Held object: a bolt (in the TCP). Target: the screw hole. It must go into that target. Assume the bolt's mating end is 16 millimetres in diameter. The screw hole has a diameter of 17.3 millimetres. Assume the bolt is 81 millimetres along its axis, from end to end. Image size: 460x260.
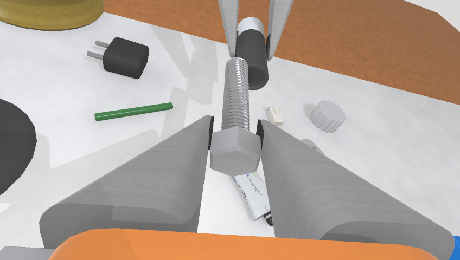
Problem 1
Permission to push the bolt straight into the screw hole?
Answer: No. Shift the bolt 10.9 mm to the right and 11.6 mm further from the camera. Then guide it straight in.
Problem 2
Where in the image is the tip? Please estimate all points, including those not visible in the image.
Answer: (236, 66)
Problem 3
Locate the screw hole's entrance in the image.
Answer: (252, 78)
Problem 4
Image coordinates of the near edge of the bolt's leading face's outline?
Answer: (236, 57)
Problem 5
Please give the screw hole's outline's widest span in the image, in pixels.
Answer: 24 px
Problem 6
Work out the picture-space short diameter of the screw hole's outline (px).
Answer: 18 px
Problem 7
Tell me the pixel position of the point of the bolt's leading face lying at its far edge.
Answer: (237, 74)
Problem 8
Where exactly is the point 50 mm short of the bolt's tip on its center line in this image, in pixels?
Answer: (235, 119)
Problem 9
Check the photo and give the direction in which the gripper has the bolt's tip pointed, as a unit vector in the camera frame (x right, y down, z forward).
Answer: [0.03, -0.77, 0.64]
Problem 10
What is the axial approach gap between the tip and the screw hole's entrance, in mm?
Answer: 0.1 mm
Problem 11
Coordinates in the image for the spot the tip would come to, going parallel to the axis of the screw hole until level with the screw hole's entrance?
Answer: (236, 65)
